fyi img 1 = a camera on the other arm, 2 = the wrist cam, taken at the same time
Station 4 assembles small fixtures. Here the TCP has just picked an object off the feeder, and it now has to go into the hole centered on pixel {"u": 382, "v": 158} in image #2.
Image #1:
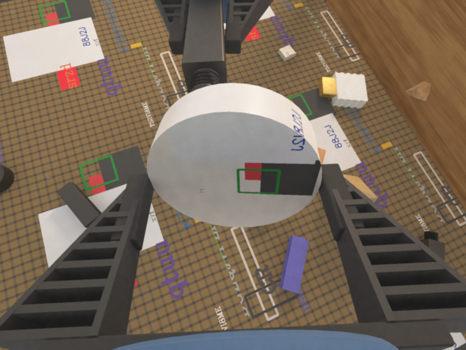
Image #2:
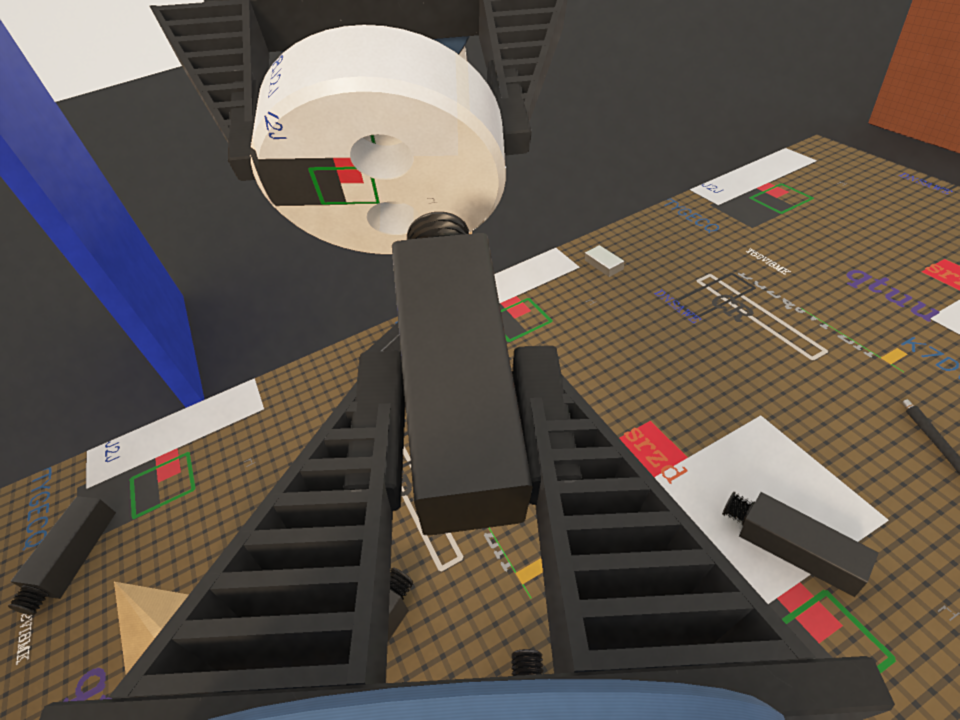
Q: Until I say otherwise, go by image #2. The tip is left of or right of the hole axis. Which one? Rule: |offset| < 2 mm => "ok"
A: Right
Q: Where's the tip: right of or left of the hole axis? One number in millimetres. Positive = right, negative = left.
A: 14.4
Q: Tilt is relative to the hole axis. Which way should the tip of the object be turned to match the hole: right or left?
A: Right
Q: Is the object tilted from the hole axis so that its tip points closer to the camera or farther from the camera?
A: Farther
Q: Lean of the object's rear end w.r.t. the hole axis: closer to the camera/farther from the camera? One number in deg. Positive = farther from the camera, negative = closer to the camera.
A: -12
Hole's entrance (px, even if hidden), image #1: x=231, y=130
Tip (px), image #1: x=205, y=97
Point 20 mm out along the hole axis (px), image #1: x=234, y=103
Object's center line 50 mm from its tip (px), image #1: x=207, y=35
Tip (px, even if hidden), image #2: x=437, y=234
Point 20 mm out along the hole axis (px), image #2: x=379, y=220
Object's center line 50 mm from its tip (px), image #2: x=460, y=409
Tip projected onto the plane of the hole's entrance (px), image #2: x=436, y=156
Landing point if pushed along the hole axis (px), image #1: x=197, y=129
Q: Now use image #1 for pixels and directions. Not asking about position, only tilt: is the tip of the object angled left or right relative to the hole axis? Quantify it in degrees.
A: Right, 8 degrees
